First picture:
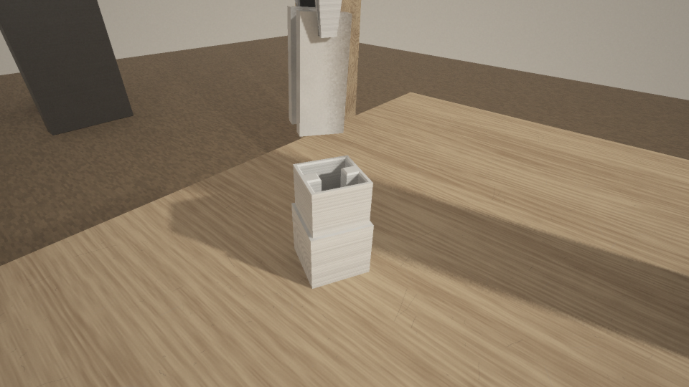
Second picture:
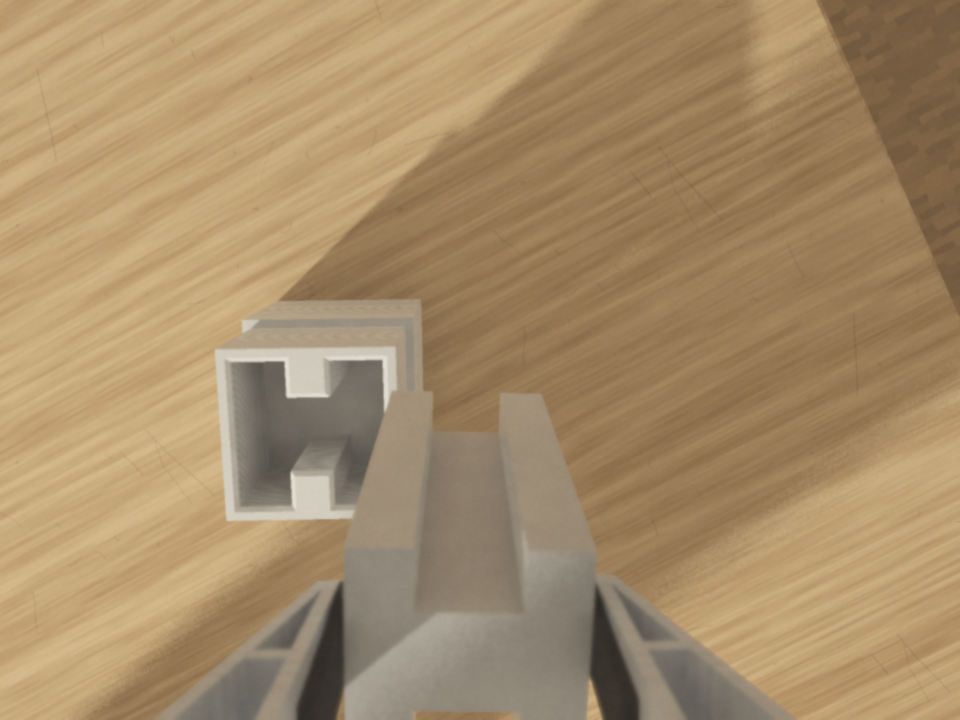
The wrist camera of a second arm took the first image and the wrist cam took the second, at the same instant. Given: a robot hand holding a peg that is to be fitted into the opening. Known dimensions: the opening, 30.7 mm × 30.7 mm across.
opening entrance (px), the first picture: (331, 173)
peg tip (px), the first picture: (315, 126)
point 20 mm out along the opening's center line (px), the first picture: (331, 141)
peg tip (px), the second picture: (464, 463)
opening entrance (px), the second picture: (309, 435)
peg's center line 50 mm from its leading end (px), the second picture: (466, 596)
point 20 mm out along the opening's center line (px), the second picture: (290, 465)
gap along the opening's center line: 16.5 mm
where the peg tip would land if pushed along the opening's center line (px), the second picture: (464, 438)
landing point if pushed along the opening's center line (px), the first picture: (315, 150)
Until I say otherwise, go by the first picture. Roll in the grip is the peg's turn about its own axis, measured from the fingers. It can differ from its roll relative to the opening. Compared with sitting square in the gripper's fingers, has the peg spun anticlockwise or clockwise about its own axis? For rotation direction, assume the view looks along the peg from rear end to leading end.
clockwise
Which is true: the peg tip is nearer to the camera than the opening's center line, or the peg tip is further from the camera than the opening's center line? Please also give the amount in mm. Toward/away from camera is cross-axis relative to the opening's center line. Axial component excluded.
further, 30.1 mm
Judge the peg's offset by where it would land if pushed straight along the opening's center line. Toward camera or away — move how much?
30.1 mm toward the camera.
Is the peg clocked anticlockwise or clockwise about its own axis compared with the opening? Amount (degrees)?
clockwise, 2 degrees
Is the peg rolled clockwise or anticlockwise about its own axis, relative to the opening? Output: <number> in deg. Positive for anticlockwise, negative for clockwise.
-2
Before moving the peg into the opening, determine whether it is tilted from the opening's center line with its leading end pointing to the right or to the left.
left
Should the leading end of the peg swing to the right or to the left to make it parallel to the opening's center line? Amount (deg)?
right, 2 degrees
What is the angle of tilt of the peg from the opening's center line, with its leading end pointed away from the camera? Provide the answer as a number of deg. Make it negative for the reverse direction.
-1
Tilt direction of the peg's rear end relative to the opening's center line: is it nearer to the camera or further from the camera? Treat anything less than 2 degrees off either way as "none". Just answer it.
none
